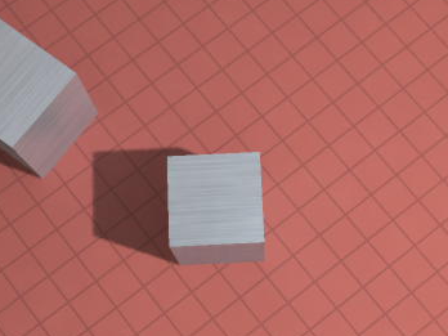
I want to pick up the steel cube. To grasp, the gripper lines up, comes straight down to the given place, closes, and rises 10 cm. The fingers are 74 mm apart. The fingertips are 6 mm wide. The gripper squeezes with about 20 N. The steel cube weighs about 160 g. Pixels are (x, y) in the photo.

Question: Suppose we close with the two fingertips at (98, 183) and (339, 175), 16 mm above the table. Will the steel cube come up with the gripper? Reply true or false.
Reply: true
